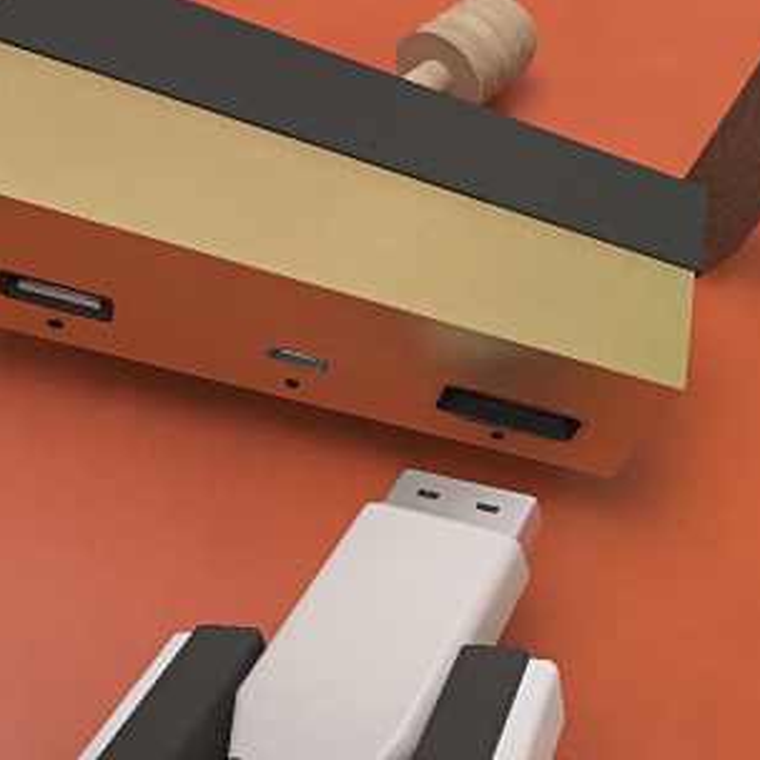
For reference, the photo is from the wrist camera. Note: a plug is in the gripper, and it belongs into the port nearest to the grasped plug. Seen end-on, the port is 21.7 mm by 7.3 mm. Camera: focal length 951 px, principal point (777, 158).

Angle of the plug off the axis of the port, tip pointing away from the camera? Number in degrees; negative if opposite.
3.0
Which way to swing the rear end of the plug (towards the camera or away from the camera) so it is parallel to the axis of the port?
away
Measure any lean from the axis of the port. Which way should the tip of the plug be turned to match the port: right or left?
Left
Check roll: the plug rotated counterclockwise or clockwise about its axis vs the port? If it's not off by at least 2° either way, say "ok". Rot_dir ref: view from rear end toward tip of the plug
counterclockwise
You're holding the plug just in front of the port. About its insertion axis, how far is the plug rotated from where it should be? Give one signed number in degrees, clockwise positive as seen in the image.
-29.8°
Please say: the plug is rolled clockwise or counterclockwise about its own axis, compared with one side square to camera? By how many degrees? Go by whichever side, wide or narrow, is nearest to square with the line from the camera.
28.6° counterclockwise
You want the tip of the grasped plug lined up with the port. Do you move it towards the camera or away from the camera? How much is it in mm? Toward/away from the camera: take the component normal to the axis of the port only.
0.8 mm towards
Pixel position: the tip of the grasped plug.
(474, 495)
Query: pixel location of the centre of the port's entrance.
(509, 414)
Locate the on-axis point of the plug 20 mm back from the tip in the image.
(397, 626)
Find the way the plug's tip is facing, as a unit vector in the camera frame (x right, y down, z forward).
[0.25, -0.57, 0.79]
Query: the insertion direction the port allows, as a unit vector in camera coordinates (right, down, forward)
[0.00, -0.69, 0.72]
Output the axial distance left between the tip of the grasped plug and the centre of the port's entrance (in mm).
13.2
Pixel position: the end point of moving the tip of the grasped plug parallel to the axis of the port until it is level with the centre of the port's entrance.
(494, 414)
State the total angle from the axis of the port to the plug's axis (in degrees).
16.0
